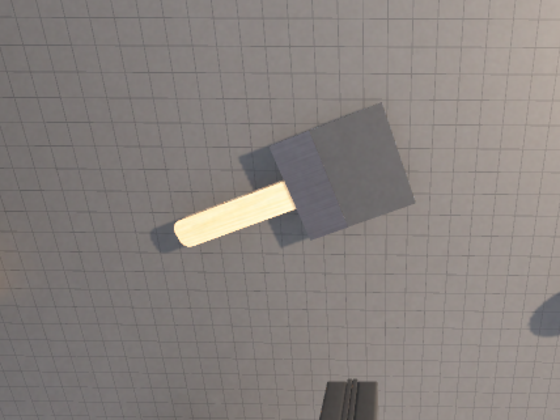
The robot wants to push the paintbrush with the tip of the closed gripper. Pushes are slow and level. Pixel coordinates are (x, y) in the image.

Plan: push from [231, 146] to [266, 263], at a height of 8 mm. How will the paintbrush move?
It slides, and turns counterclockwise by about 35° (seen from above).

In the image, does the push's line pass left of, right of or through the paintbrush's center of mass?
Left of it

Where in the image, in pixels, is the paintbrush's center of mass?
[309, 186]
